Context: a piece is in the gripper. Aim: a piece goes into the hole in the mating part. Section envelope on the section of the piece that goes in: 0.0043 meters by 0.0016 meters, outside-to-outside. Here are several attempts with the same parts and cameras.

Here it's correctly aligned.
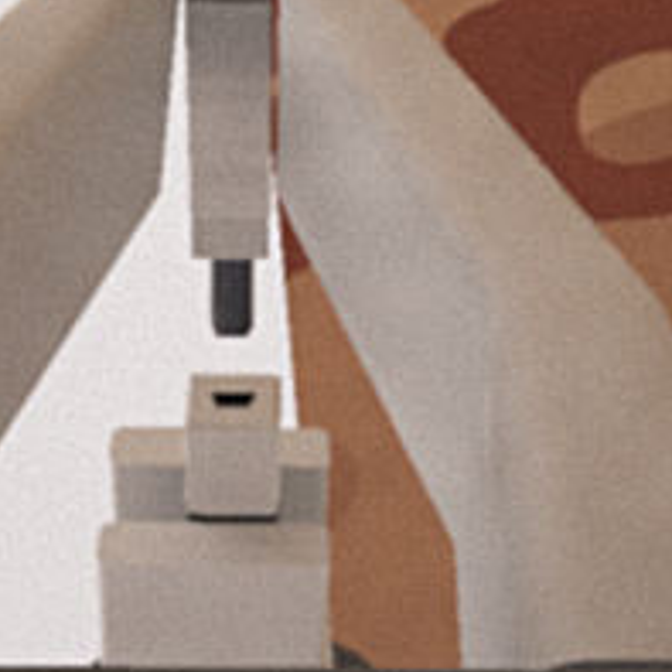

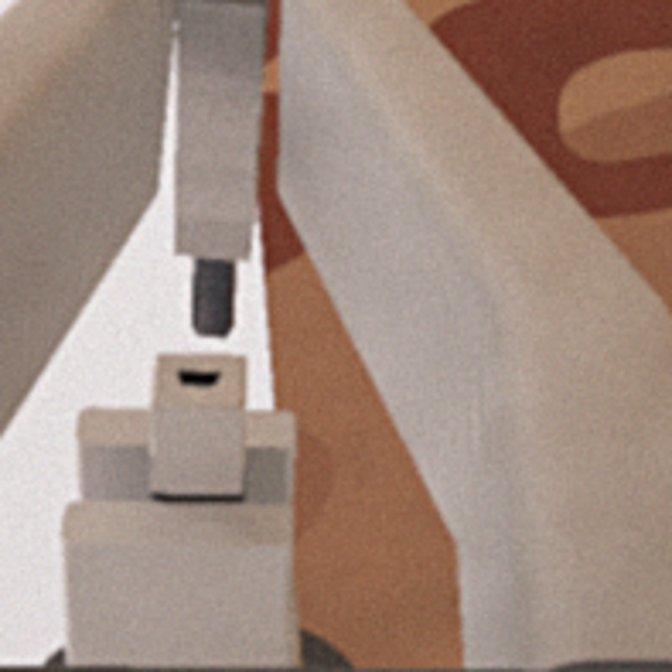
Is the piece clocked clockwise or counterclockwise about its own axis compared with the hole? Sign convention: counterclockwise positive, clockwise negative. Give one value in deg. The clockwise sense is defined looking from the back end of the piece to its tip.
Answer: -3.8
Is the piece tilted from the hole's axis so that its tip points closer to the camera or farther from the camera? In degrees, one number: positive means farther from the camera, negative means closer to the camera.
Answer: 0.0
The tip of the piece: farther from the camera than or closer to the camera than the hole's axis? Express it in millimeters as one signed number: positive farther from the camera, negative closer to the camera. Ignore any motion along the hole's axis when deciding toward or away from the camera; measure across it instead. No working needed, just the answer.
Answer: -1.6
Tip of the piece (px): (211, 331)

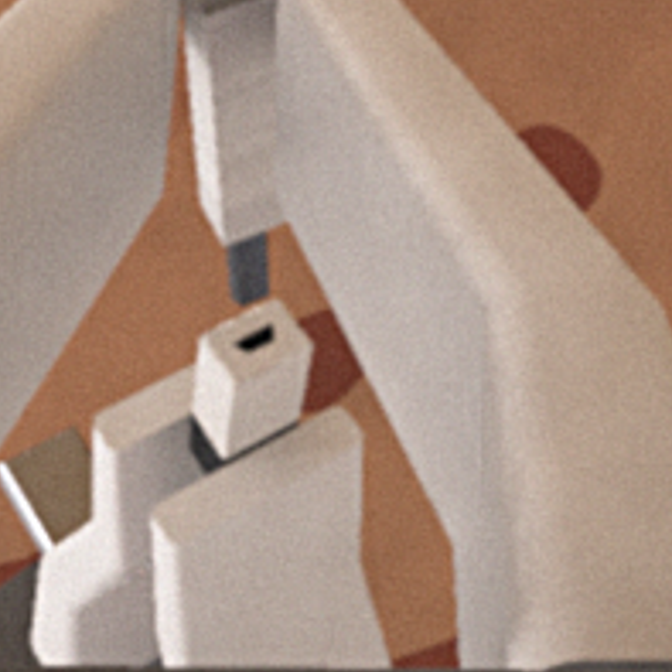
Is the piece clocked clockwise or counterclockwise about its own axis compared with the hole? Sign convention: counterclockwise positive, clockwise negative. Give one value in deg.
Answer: -7.7
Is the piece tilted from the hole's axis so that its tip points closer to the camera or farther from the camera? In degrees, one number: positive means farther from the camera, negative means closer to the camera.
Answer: -1.1
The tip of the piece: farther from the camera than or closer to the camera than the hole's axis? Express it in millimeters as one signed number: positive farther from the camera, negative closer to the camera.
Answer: 1.1
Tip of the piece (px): (252, 295)

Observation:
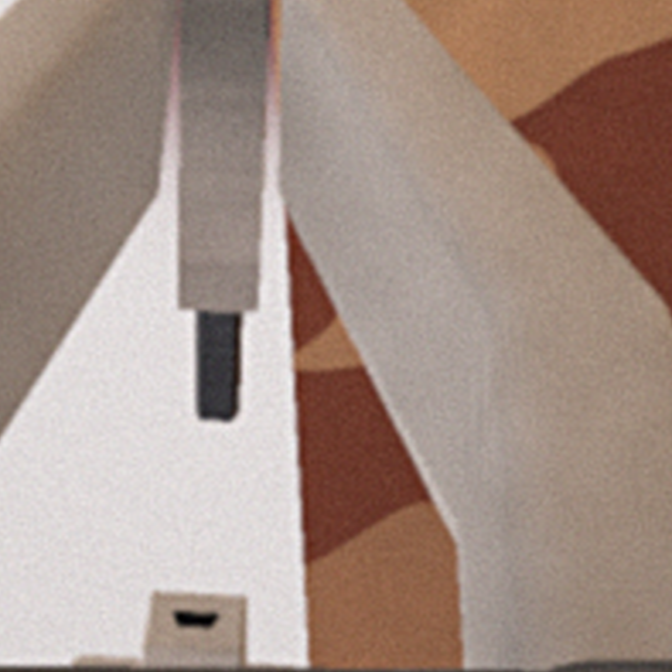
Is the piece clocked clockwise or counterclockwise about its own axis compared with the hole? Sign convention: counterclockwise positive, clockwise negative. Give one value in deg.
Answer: 1.7
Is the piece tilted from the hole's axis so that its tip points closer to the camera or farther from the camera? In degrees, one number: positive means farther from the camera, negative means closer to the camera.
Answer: -4.4
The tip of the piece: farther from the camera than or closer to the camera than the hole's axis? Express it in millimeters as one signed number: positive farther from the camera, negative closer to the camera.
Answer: 3.6
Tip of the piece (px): (216, 416)

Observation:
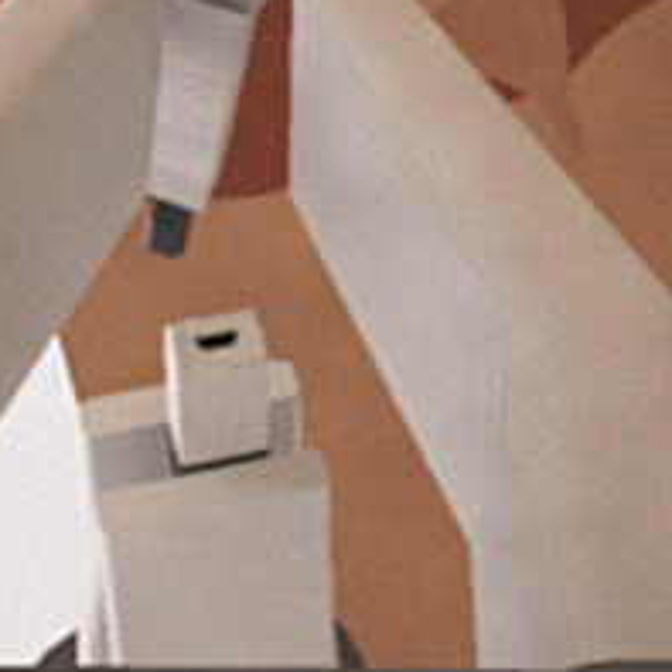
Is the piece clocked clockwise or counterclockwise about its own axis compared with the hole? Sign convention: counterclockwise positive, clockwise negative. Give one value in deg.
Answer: -30.8
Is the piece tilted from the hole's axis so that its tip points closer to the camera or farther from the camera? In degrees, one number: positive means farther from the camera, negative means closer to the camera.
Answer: 11.9
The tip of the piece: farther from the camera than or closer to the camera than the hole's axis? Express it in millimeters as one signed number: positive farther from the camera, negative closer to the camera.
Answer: 7.0
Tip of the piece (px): (163, 249)

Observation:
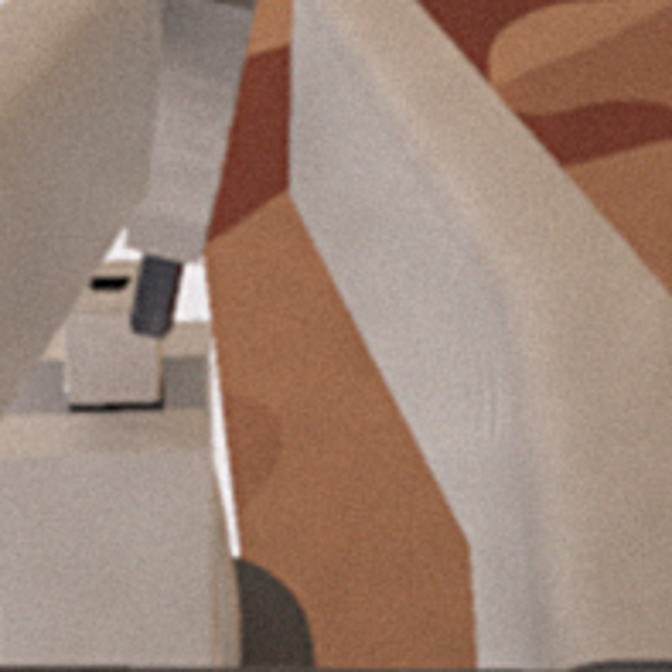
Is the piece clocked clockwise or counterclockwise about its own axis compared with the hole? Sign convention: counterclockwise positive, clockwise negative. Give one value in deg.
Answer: -12.0
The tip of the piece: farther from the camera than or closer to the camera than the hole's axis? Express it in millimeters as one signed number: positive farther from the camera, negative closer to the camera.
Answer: -7.7
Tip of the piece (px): (149, 330)

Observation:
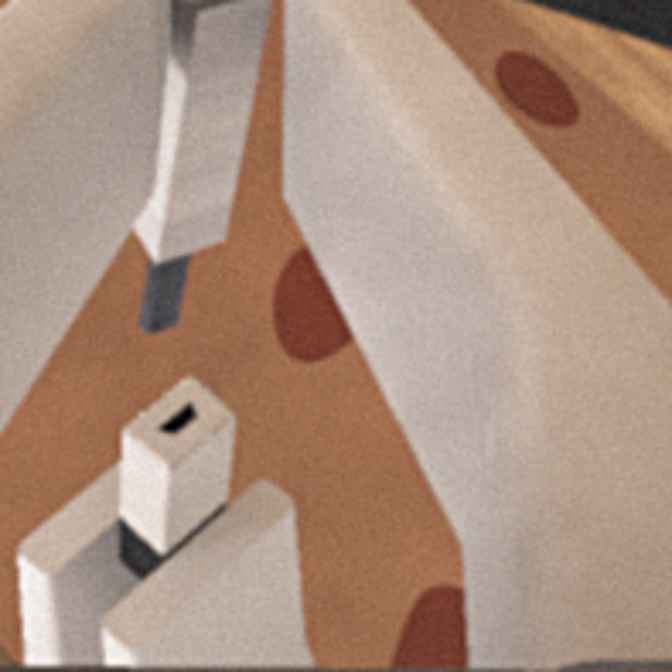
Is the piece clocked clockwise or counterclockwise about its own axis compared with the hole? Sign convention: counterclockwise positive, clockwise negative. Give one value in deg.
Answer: -17.0
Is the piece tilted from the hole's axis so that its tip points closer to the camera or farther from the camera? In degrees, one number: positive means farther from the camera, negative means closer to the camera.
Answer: 0.3
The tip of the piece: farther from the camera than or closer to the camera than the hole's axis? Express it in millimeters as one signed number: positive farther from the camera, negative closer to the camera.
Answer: 2.7
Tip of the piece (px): (160, 324)

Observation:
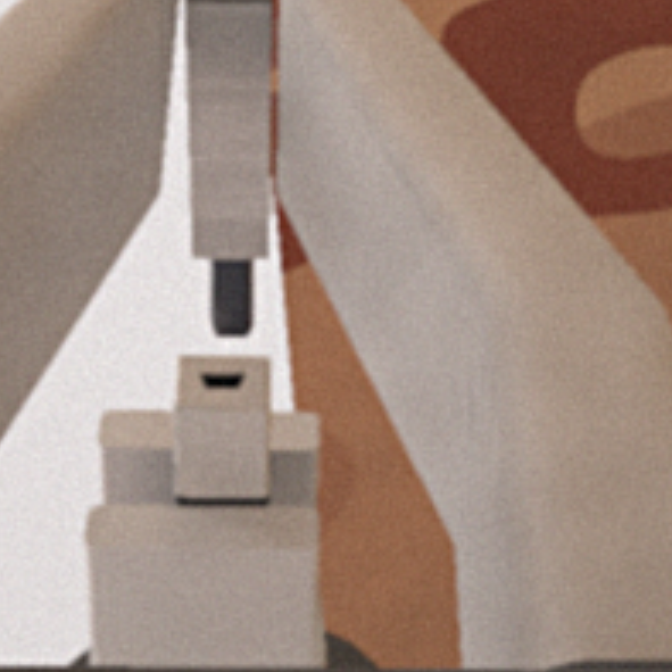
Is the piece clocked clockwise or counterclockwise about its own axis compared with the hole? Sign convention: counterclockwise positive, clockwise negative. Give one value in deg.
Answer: 0.0
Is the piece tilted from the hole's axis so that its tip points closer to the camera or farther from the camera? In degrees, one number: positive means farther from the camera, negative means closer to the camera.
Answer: 0.0
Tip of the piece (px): (232, 331)
